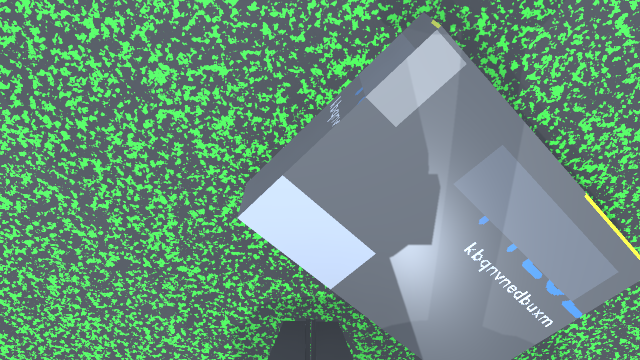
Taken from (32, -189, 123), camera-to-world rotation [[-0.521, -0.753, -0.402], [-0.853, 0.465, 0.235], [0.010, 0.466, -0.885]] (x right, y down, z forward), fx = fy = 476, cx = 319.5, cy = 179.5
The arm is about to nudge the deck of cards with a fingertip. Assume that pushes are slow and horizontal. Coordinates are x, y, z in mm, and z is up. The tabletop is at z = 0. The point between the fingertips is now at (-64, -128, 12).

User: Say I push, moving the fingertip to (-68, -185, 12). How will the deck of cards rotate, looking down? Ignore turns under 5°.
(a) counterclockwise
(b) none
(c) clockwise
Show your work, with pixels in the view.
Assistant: The push goes from (310, 336) to (483, 268).
In the view, it goes mostly right.
The center of mass is at (444, 226). Projected to the push's height, it's at (447, 232).
The push's line passes below the center of mass.
Pushing right, below the center of mass, turns it counterclockwise.
Answer: a

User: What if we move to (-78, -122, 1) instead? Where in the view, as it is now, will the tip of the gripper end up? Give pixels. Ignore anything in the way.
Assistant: (319, 342)

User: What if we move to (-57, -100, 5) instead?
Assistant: (229, 337)
